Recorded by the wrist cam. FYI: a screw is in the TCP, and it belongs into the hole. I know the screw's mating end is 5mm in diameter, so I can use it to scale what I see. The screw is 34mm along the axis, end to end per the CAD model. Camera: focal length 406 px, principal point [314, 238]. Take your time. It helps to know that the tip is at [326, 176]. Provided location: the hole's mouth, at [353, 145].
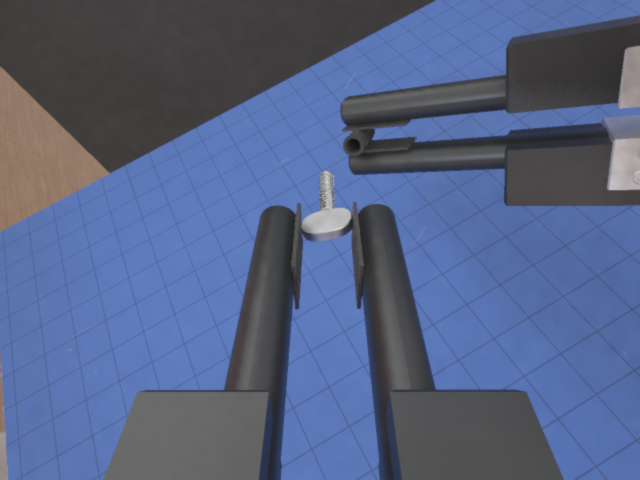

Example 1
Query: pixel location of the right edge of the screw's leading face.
[333, 176]

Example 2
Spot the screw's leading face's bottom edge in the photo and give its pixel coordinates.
[326, 182]

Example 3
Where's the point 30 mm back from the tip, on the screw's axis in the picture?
[327, 227]

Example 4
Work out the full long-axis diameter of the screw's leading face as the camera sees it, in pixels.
14 px

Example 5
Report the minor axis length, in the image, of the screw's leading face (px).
12 px

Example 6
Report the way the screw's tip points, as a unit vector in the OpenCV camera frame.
[0.02, -0.62, 0.78]

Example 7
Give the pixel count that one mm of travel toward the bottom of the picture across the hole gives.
2.4

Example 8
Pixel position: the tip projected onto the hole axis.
[333, 168]

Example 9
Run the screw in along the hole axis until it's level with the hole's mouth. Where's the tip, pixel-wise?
[346, 152]

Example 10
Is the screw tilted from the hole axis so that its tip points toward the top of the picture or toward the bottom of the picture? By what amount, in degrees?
up, 9°

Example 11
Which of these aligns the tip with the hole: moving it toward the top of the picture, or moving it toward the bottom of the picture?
up

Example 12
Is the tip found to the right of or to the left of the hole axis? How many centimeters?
left, 0.25 cm

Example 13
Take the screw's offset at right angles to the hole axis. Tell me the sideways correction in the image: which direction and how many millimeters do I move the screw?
Right, 2.5 mm
